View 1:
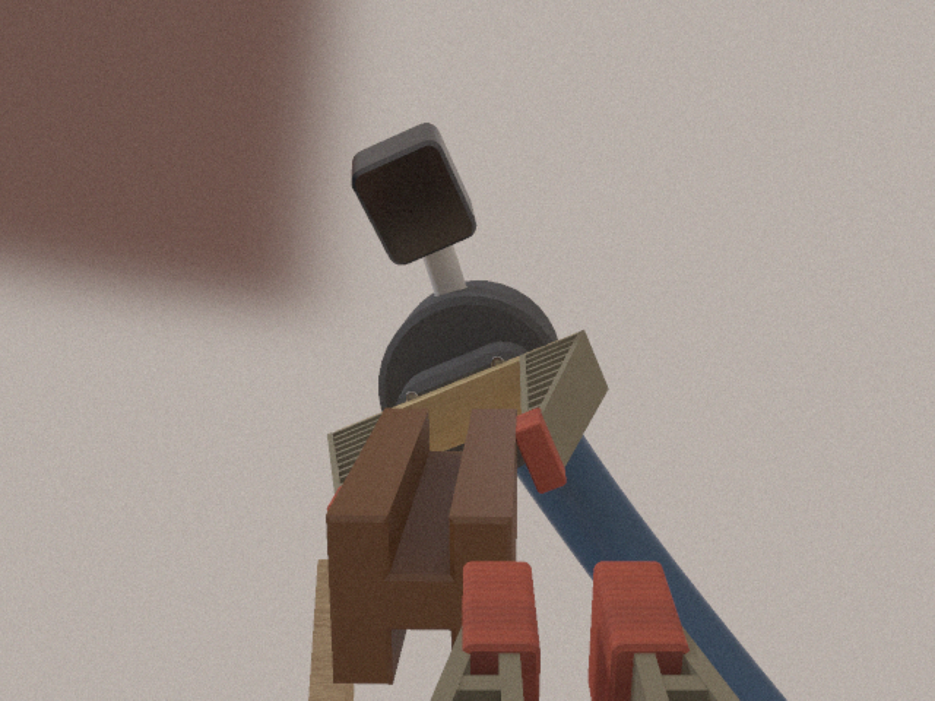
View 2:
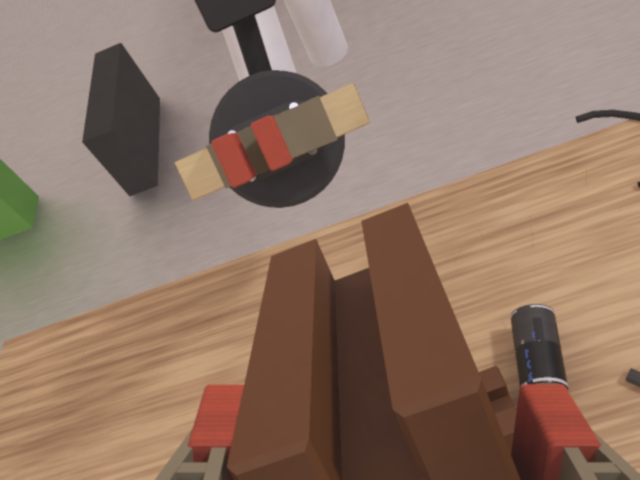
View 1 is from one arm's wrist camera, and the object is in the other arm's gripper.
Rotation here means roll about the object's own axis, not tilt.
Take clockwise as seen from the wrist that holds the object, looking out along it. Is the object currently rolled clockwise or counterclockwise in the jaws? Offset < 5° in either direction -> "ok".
Counterclockwise
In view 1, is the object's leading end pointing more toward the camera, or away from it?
Toward
